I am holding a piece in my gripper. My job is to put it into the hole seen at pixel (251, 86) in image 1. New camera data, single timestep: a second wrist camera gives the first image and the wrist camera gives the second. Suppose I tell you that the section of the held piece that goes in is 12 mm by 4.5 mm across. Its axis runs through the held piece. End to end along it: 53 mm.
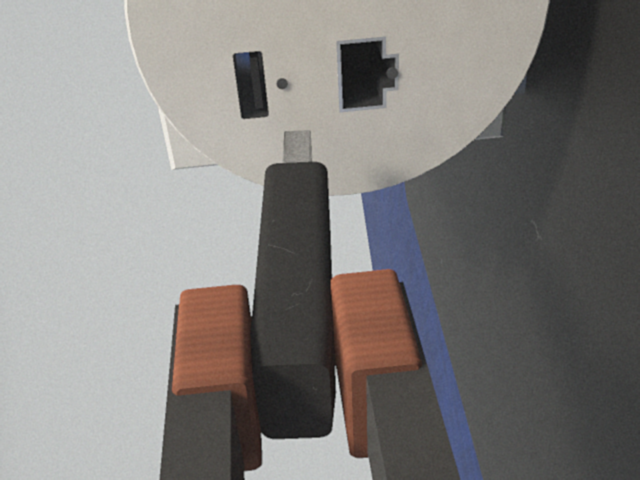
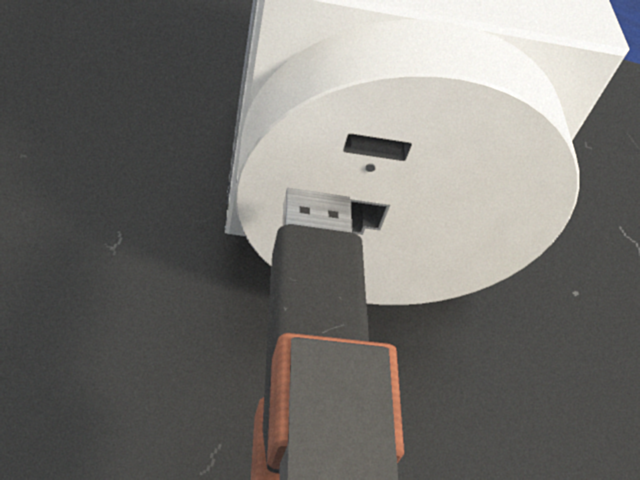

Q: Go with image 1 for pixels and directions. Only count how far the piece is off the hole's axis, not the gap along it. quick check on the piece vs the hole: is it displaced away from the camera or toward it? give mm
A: away from the camera, 10 mm

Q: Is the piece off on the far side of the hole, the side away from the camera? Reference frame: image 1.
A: Yes

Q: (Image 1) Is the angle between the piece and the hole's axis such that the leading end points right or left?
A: right

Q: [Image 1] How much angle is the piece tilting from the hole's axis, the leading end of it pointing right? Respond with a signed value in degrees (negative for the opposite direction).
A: 5

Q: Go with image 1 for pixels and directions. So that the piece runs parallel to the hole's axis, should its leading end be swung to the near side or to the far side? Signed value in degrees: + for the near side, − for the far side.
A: 0

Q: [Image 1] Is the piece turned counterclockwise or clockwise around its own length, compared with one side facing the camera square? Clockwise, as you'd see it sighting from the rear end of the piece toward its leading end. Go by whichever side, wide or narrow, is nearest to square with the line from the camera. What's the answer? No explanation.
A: counterclockwise
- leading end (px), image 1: (299, 160)
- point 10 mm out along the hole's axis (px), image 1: (252, 113)
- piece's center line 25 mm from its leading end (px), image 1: (297, 251)
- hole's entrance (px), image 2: (377, 147)
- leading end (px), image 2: (316, 199)
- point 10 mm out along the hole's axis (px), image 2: (379, 185)
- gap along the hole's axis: 9 mm
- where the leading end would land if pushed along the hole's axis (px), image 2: (317, 165)
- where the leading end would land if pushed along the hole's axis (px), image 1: (295, 134)
